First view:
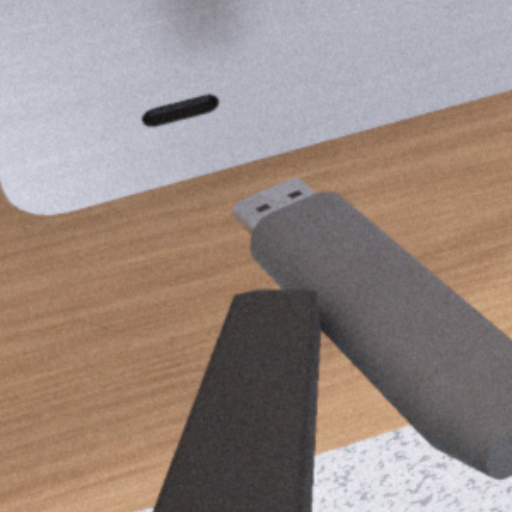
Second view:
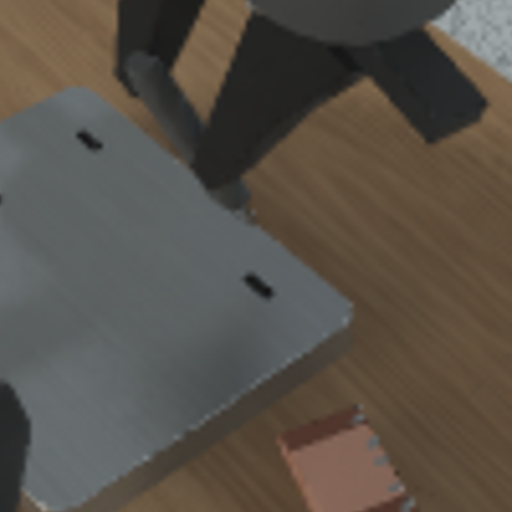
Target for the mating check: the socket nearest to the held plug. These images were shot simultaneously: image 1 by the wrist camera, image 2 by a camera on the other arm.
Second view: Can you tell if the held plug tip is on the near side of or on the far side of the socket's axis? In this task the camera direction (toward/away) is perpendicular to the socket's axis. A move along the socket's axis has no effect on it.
far side
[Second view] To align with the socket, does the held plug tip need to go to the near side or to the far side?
near side
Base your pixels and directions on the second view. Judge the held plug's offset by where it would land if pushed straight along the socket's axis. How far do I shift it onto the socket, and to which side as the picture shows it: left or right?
0.8 mm to the right
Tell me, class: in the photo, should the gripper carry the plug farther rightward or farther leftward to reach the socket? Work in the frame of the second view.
It should carry it farther rightward.
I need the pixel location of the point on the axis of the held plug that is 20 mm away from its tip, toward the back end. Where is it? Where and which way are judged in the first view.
[360, 286]
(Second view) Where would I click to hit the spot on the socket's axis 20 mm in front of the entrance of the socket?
[250, 215]
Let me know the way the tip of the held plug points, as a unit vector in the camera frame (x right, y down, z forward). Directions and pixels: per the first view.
[-0.53, -0.30, 0.79]
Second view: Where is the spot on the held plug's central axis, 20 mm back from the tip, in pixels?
[201, 153]
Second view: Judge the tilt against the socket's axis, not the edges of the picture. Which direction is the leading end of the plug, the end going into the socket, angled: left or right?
right
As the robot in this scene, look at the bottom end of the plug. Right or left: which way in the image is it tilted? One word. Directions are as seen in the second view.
right
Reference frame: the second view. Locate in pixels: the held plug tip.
[246, 218]
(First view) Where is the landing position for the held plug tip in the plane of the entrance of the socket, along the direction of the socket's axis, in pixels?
[233, 115]
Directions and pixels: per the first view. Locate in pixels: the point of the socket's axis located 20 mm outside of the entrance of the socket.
[227, 242]
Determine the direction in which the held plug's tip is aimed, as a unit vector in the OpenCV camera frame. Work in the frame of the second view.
[0.33, 0.70, 0.63]
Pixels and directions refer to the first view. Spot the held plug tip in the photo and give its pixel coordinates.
[267, 198]
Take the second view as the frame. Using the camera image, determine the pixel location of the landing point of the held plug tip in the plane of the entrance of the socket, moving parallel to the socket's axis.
[252, 265]
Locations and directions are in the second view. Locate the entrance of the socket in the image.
[258, 286]
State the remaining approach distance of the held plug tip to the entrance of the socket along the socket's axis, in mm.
13.5 mm
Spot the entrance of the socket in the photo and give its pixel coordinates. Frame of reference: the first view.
[180, 110]
